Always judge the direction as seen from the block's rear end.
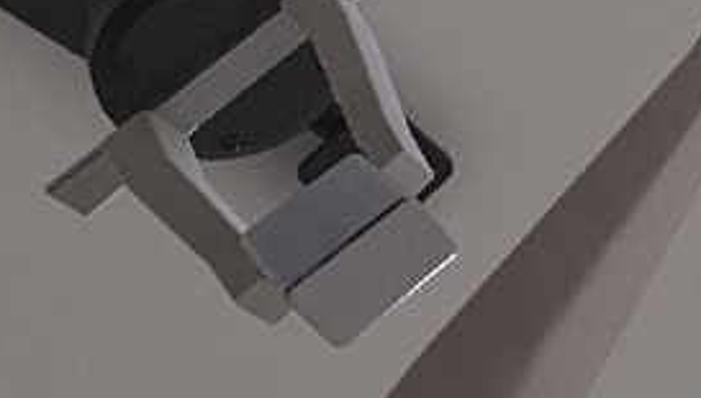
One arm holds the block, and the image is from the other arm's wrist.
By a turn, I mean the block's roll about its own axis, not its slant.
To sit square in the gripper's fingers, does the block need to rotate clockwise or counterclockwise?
Clockwise
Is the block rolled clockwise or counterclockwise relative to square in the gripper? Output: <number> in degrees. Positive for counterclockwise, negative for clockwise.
8
